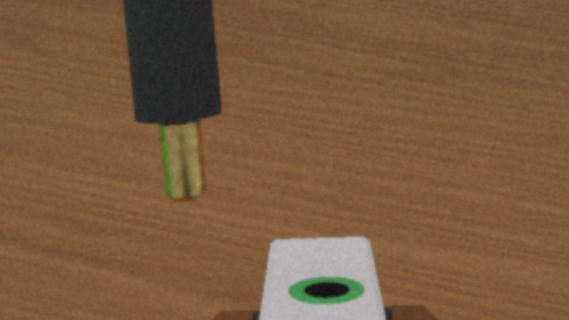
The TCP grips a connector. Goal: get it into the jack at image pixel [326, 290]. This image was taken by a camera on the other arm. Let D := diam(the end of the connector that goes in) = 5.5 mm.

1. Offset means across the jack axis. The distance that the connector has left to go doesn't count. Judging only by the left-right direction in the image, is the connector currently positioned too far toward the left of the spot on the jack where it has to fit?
Yes
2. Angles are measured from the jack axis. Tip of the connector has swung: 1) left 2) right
2
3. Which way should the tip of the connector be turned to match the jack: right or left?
Left
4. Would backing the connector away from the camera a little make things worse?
Yes
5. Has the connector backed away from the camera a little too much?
Yes
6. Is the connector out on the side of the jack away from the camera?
Yes
